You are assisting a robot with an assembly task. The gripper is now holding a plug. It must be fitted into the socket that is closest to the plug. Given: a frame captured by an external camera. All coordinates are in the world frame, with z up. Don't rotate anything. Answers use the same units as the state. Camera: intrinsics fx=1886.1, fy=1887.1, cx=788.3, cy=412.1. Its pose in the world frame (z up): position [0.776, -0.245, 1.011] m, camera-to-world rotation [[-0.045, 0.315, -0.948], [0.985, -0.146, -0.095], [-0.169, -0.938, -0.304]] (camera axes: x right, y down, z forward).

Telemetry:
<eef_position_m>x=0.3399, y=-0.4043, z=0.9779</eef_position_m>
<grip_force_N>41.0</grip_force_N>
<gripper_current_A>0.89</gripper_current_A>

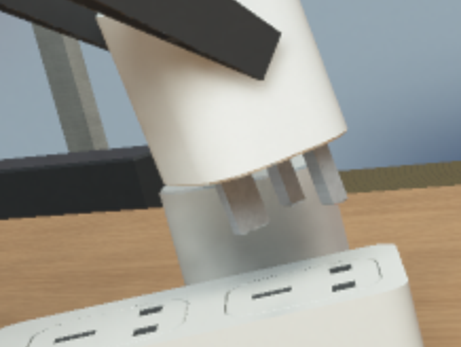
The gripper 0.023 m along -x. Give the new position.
x=0.3169, y=-0.4043, z=0.9779
